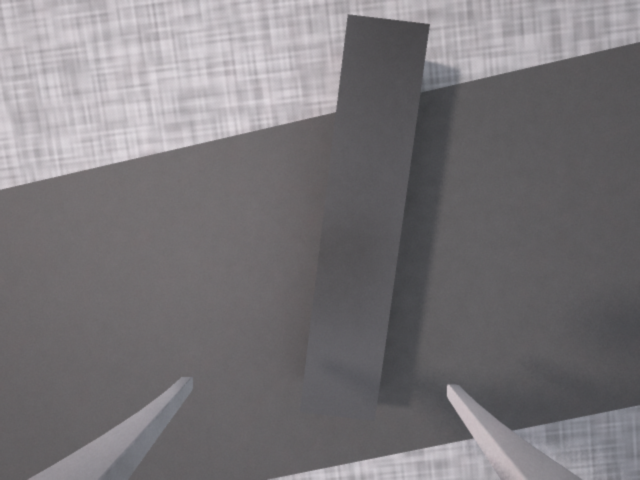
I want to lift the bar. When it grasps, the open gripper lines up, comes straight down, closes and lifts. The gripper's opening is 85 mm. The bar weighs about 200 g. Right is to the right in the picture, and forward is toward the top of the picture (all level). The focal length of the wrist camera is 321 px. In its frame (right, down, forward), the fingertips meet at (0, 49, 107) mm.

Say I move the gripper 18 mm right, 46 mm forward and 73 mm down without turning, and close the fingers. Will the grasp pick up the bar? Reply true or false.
true

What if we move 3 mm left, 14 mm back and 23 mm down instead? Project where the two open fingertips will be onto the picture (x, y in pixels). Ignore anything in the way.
(210, 387) and (417, 393)

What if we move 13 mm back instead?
(194, 419) and (445, 427)

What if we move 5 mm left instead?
(178, 382) and (431, 389)

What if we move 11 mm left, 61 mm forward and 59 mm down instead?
(215, 206) and (384, 210)

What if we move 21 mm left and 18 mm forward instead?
(129, 331) and (385, 338)

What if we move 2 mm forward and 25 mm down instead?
(217, 345) and (423, 351)
